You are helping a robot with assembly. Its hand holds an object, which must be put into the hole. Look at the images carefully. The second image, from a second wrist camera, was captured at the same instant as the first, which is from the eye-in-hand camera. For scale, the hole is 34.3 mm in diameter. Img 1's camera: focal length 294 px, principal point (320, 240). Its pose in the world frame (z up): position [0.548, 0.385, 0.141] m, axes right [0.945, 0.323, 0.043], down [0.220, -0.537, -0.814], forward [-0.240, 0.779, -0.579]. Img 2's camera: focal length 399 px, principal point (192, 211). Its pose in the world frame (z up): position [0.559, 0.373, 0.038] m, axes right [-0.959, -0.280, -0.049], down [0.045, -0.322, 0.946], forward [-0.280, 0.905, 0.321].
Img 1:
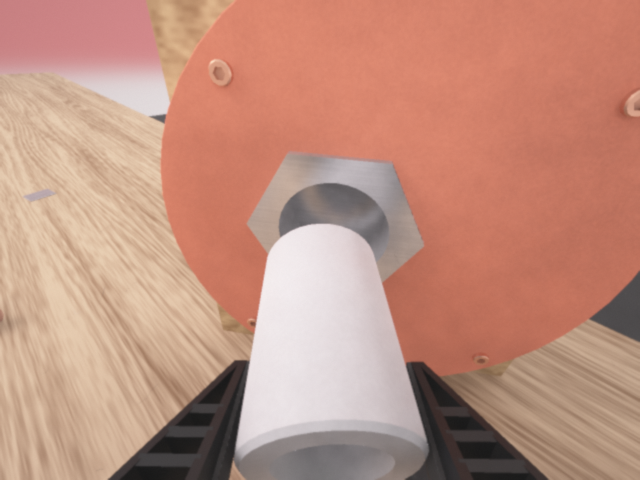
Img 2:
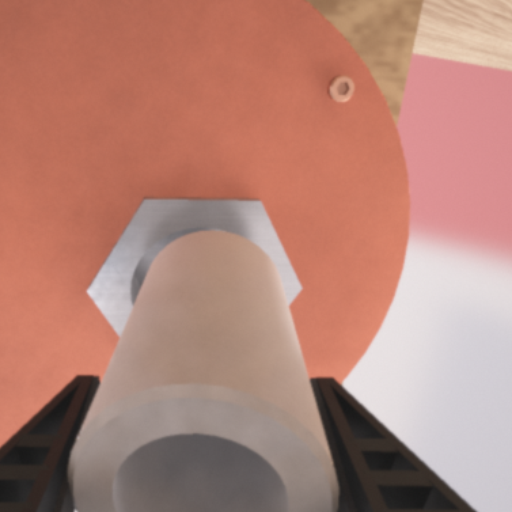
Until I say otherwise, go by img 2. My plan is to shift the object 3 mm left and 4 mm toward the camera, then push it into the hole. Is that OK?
No. That move goes the wrong way. Swing the object's tail end 10° right and 4° away from the camera, pivoting on its leading end. Shift the object 3 mm left and 4 mm away from the camera. Then slide it straight in.
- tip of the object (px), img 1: (320, 268)
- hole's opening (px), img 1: (332, 234)
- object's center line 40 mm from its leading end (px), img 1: (329, 418)
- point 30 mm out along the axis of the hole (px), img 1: (316, 307)
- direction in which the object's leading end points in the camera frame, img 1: [-0.04, -0.60, 0.80]
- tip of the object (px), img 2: (212, 295)
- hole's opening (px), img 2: (198, 289)
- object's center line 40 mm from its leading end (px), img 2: (202, 447)
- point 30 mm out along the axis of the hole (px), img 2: (218, 372)
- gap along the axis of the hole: 11 mm
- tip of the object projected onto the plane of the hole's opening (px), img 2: (205, 272)
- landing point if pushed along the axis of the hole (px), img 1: (326, 246)
